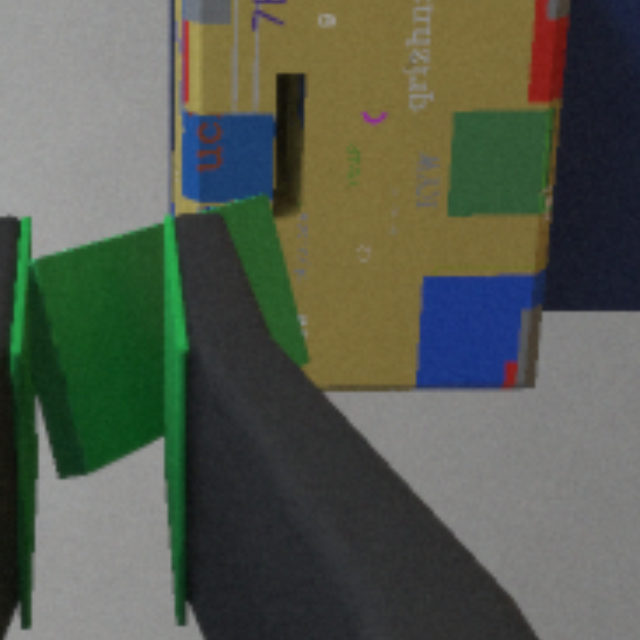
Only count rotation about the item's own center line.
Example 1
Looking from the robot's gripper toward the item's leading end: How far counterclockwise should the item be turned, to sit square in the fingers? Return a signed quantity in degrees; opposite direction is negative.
-15
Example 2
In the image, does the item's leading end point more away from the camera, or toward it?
away
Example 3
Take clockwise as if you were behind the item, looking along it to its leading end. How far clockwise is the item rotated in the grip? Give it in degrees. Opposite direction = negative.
-15
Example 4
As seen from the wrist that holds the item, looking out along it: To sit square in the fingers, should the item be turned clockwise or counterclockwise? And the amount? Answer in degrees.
clockwise, 15°
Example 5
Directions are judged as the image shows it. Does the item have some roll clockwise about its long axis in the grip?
no
